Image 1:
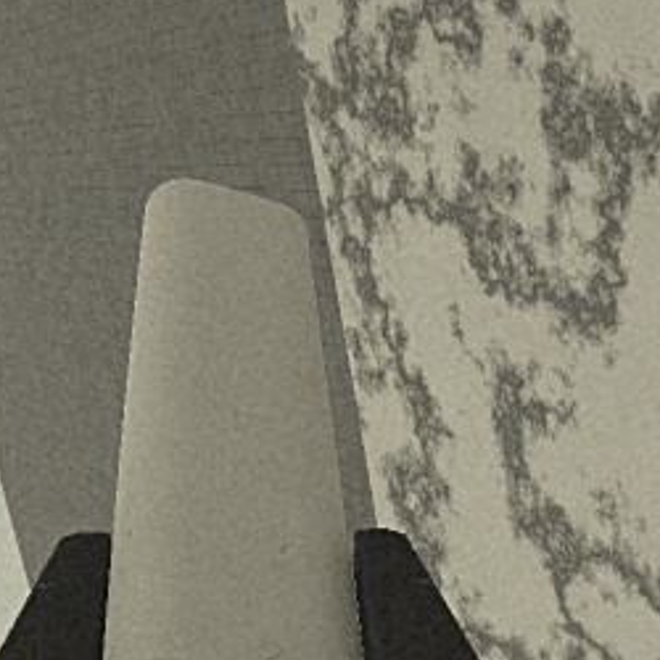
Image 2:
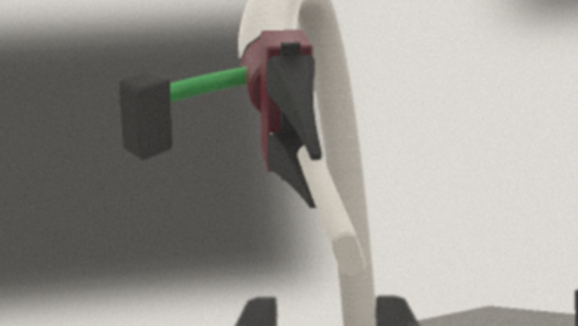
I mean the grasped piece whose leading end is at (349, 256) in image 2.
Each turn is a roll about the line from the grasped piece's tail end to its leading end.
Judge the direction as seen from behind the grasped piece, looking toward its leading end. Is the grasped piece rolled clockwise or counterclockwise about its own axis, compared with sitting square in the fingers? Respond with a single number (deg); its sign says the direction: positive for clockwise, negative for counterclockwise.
17.9
